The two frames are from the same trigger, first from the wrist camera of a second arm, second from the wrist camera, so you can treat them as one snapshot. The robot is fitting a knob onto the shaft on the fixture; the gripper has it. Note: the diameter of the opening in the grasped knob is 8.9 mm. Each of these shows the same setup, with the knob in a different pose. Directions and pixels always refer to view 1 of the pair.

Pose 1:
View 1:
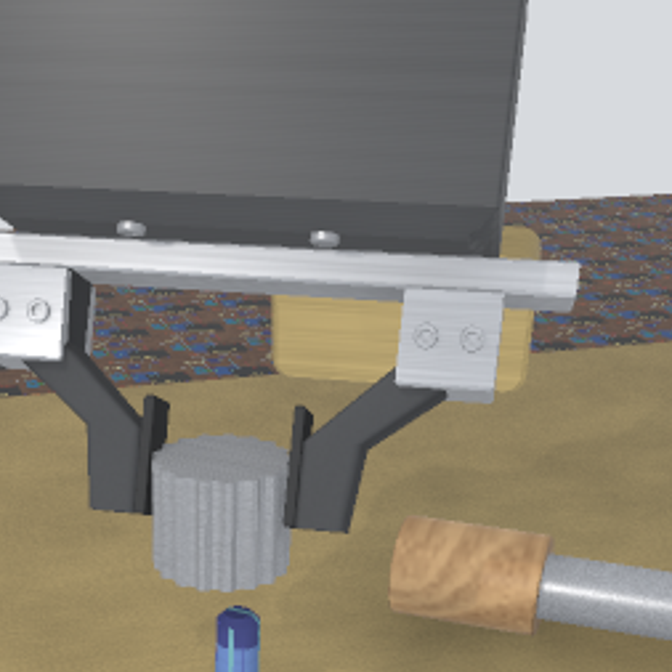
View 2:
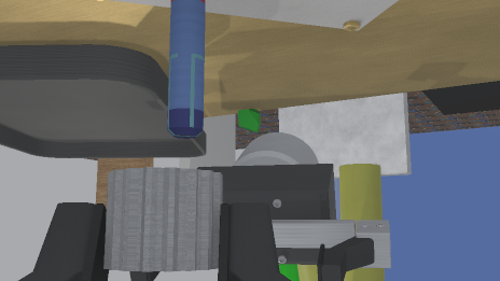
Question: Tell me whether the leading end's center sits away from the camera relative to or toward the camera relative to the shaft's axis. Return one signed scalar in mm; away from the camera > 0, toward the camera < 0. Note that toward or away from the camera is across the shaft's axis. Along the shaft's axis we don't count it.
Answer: 3

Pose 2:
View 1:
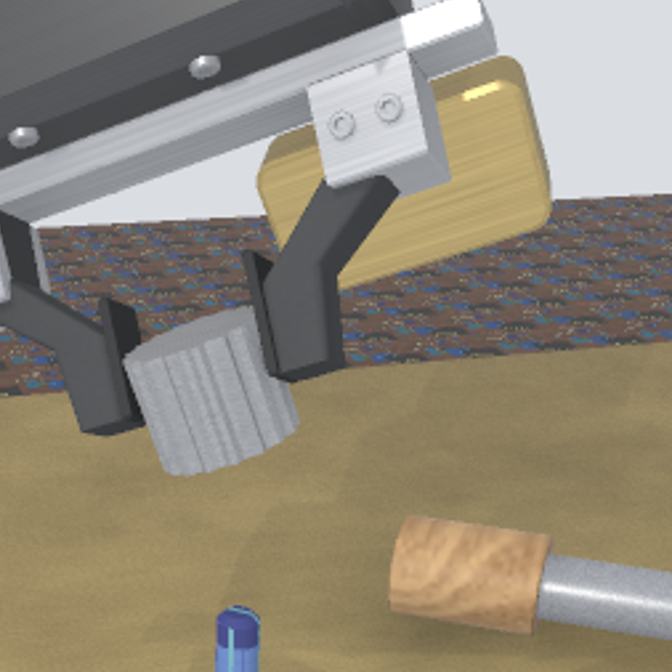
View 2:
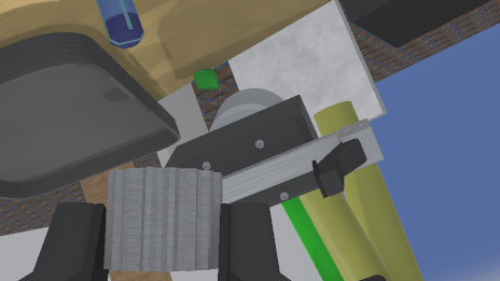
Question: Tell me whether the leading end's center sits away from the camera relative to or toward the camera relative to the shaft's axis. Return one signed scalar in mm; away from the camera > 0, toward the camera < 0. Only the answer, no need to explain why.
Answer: 0

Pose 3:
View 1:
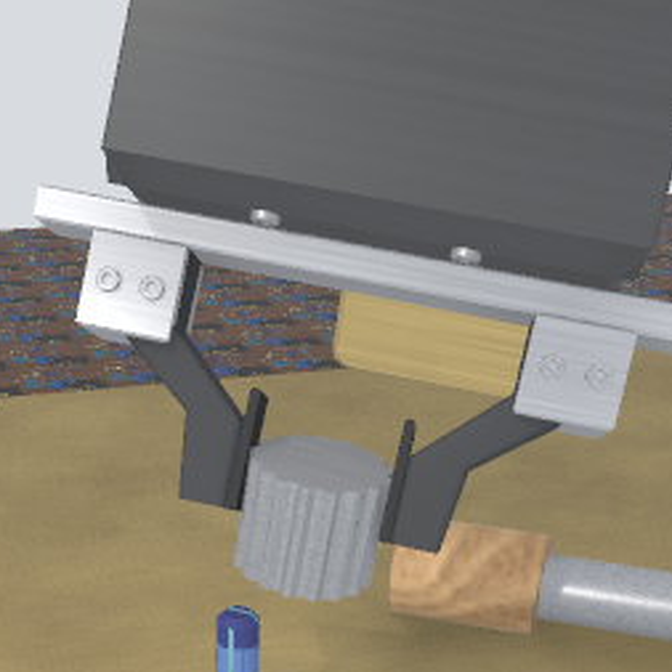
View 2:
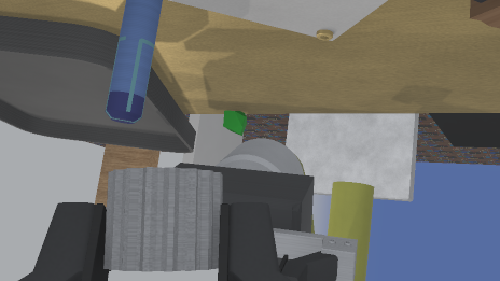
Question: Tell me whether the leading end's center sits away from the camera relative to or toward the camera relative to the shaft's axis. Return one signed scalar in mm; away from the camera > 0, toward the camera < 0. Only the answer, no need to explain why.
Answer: -3

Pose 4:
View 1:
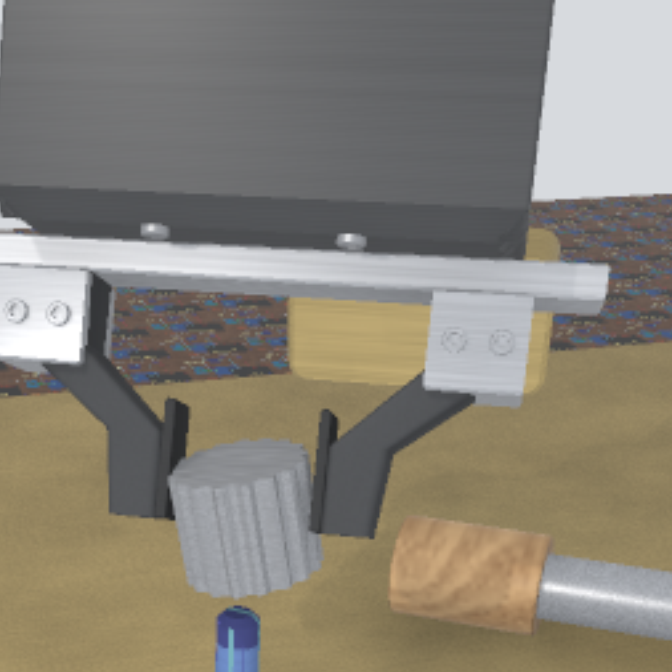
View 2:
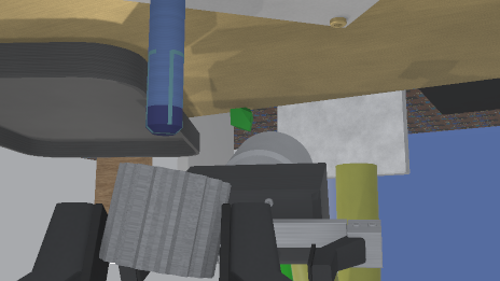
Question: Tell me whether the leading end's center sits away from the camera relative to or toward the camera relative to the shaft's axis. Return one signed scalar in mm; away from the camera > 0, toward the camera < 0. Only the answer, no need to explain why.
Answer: -1

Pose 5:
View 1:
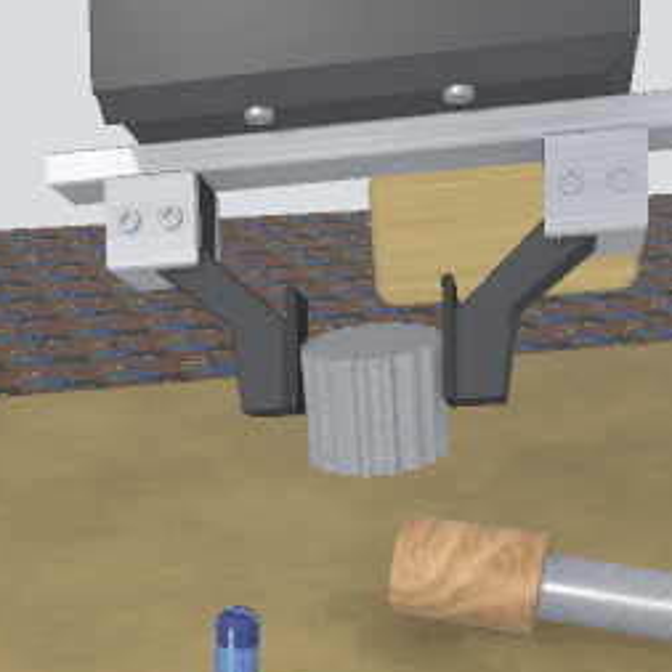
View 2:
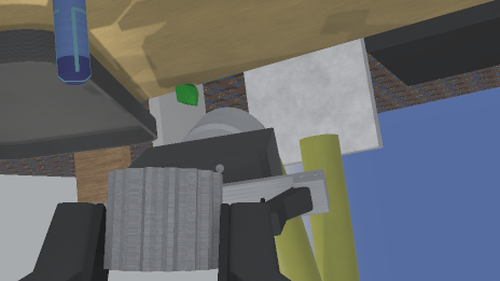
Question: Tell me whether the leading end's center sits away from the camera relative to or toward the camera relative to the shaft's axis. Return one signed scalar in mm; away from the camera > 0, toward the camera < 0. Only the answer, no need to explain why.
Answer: 11

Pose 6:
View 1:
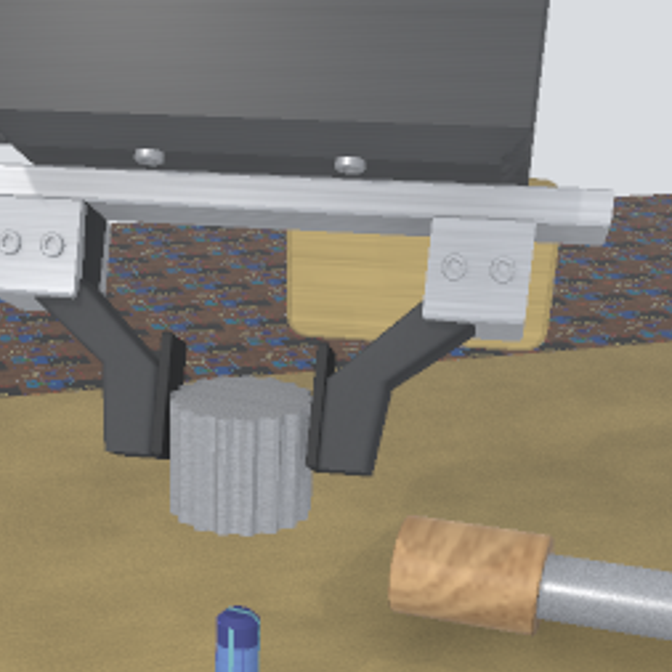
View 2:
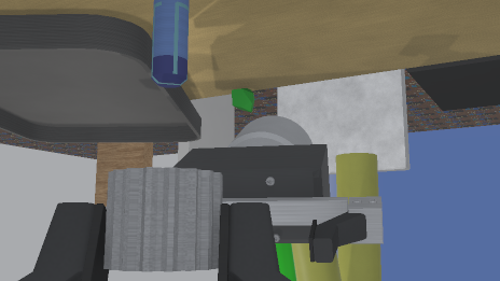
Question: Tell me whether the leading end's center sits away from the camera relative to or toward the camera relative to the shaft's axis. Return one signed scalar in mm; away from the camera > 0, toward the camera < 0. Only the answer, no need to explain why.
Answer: 0
